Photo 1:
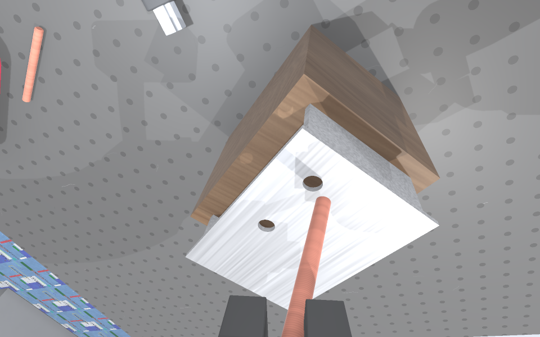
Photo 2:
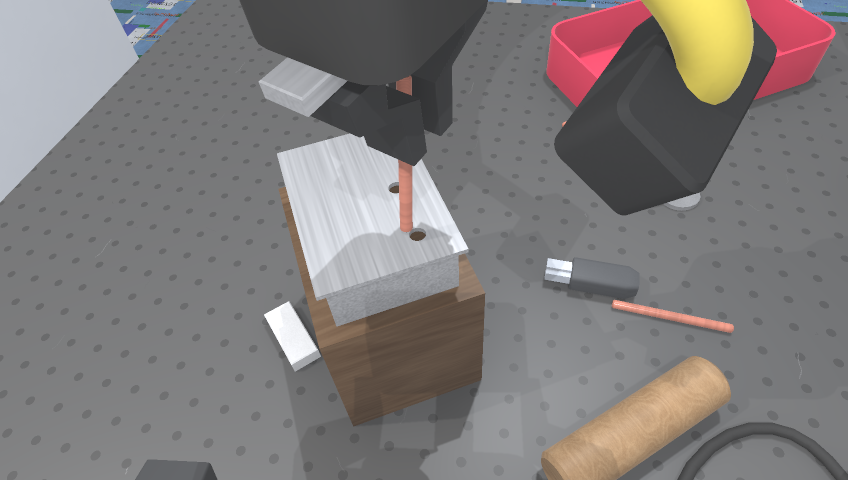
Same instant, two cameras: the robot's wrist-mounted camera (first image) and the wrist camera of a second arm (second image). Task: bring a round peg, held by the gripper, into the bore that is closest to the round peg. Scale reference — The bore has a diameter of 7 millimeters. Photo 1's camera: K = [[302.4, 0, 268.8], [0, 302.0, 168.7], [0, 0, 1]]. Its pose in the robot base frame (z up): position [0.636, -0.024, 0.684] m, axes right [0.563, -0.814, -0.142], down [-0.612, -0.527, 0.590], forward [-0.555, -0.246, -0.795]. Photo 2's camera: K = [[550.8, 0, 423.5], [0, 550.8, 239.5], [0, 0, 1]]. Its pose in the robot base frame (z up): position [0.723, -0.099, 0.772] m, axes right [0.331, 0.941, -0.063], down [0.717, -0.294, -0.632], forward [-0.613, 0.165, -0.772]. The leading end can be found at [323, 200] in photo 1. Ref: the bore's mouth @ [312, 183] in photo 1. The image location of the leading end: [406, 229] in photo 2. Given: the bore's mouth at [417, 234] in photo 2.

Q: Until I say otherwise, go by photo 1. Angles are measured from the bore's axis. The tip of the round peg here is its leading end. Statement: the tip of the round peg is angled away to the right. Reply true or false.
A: true

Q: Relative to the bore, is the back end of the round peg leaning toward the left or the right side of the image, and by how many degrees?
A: Toward the left side, 8 degrees

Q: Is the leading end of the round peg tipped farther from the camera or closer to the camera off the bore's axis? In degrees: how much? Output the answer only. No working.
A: 0°

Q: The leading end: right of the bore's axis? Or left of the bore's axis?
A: Right

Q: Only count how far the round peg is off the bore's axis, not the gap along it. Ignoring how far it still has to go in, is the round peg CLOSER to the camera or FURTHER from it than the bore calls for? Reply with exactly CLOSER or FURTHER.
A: FURTHER

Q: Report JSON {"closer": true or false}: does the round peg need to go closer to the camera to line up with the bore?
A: {"closer": true}

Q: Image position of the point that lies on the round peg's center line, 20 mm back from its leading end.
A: [313, 247]

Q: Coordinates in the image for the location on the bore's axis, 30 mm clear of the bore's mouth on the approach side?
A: [309, 254]

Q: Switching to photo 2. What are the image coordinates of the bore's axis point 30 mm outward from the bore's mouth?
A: [411, 181]

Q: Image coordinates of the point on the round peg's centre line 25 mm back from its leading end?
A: [405, 178]

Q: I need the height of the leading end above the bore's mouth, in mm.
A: 5.8

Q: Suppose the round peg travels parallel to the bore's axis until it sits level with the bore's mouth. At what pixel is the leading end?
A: [407, 238]

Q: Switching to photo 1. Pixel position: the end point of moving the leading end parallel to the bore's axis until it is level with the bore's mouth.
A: [323, 189]

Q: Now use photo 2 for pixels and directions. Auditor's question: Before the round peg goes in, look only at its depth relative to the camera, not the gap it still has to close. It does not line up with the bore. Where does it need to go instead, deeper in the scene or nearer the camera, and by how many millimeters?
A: Deeper in the scene, 1.6 mm

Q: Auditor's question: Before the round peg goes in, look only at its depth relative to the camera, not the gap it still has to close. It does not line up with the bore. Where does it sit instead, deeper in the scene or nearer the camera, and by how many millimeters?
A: Nearer the camera, 1.6 mm

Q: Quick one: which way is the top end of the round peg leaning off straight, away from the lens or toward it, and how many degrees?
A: Away from the lens, 7°
